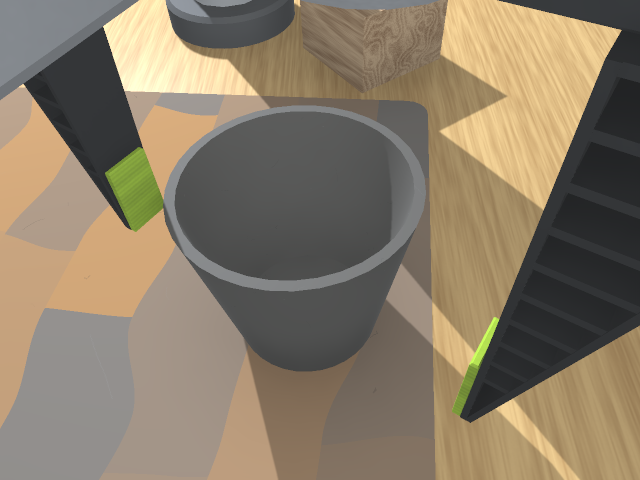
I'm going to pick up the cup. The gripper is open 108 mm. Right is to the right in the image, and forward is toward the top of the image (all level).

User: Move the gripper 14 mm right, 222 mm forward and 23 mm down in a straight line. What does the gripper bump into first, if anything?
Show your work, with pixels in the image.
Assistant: Path of the gripper's tip: (285, 292) to (329, 1)
Height above the table: 63 mm to 40 mm
Nothing is in the way.
Answer: Nothing
